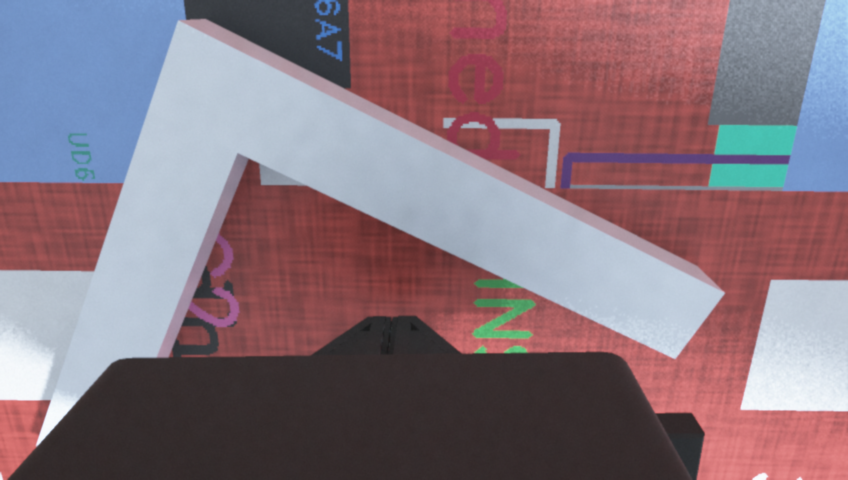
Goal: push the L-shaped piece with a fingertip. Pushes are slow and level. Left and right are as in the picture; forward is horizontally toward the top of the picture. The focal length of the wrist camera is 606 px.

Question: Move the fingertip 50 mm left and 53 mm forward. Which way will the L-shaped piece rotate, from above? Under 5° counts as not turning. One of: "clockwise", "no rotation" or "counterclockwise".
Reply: no rotation

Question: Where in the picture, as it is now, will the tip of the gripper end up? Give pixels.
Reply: (146, 102)
